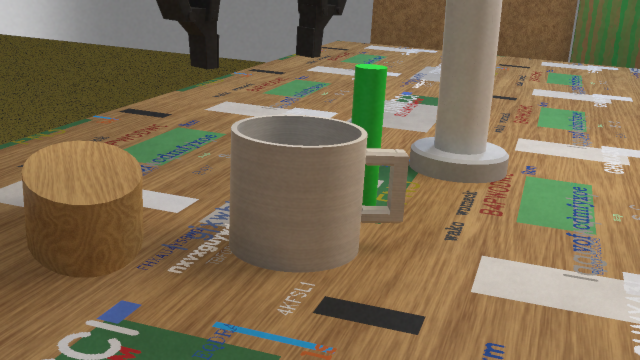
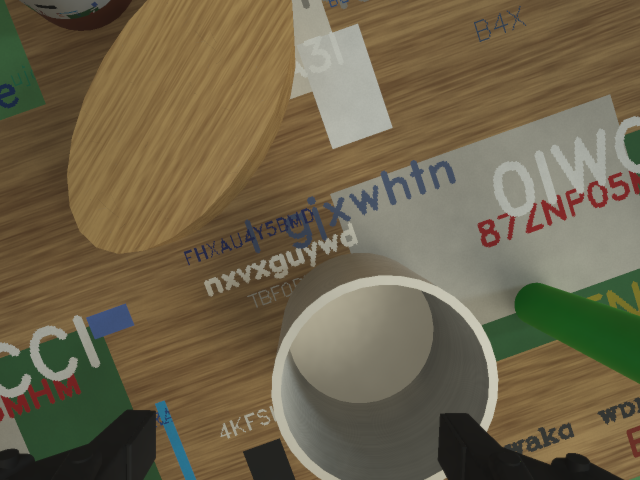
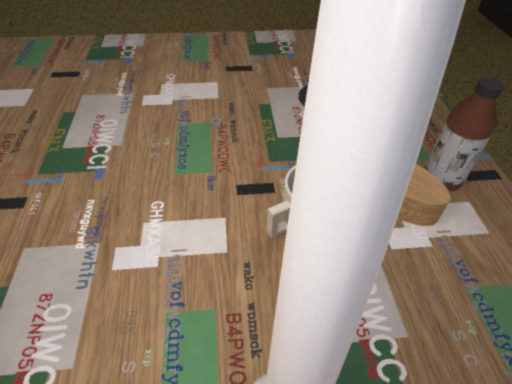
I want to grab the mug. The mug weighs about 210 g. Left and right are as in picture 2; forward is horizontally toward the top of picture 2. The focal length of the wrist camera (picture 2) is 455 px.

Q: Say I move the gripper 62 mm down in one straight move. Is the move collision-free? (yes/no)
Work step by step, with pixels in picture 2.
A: Path of the gripper's tip: (298, 435) to (300, 358)
Height above the table: 123 mm to 61 mm
Nothing is in the way.
Answer: yes

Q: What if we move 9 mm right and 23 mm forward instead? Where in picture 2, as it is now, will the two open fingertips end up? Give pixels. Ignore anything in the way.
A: (187, 350) and (472, 354)

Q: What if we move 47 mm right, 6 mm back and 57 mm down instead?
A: (321, 375) and (510, 377)

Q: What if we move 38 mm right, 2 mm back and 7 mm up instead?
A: (295, 453) and (587, 455)

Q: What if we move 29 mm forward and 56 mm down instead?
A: (200, 289) and (398, 293)

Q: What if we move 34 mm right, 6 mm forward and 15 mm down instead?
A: (283, 389) and (531, 392)
